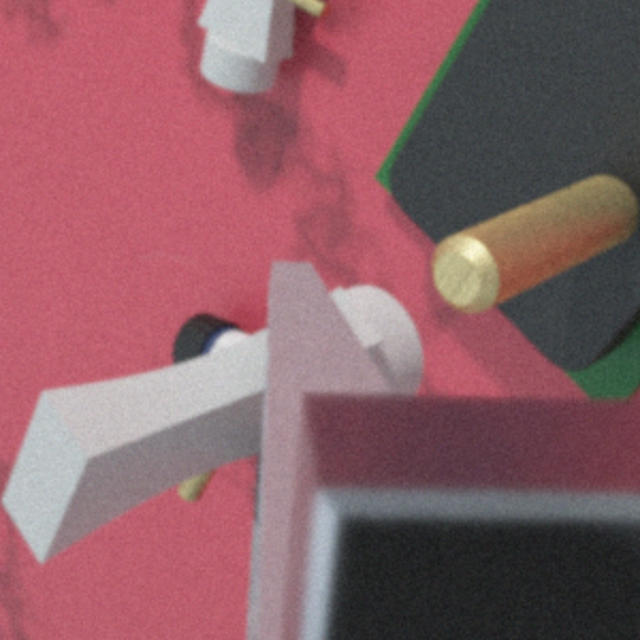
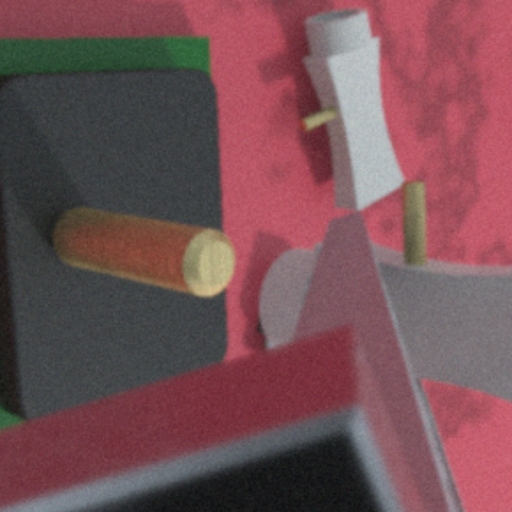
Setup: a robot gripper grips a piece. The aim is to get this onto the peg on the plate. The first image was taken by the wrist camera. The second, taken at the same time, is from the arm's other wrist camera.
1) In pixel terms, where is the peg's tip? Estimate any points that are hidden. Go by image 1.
(457, 278)

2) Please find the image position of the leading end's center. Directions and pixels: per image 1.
(377, 346)

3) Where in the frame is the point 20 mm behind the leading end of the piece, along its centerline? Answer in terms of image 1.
(255, 395)

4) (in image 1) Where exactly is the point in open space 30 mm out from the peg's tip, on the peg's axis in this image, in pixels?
(311, 345)

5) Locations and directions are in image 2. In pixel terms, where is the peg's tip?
(216, 264)

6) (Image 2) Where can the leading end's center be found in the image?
(294, 300)

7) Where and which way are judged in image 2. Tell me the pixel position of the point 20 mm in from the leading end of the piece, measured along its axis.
(403, 315)

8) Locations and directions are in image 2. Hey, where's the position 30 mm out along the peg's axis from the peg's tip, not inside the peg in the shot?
(349, 291)

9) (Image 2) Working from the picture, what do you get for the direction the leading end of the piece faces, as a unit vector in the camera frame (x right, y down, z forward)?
[-0.80, -0.07, 0.60]

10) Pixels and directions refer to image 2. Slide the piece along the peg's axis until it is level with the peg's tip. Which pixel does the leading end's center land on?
(195, 278)

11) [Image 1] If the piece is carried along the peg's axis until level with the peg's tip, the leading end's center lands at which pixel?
(485, 294)

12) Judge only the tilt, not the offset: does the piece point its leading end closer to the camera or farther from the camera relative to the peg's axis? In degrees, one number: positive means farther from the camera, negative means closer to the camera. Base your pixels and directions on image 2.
-3

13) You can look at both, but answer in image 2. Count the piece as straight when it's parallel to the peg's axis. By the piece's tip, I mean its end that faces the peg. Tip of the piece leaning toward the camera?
Yes

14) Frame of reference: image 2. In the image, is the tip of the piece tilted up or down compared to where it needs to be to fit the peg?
down

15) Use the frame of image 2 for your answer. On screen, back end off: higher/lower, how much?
Higher, 3°

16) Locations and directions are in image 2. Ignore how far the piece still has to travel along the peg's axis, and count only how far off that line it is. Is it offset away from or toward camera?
Toward

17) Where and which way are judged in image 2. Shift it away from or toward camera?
Away
